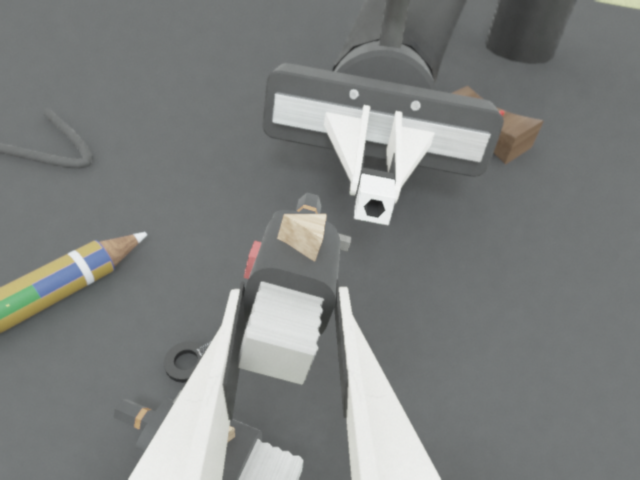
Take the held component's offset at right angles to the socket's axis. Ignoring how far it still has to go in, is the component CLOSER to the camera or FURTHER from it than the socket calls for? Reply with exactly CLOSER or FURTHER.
CLOSER

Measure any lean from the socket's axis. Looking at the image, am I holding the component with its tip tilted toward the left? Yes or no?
Yes

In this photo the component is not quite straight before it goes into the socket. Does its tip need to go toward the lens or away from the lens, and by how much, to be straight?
Away from the lens, 2°

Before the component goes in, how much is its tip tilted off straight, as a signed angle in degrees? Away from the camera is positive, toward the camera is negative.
-2°

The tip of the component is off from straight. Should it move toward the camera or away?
away

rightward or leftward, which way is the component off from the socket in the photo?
leftward

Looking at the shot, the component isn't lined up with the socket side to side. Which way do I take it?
Right

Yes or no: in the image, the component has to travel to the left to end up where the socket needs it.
No

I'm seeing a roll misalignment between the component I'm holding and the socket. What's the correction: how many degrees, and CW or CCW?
7° CCW

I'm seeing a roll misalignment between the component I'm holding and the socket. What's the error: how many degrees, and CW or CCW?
7° CW

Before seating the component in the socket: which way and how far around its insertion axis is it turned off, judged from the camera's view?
clockwise 7°
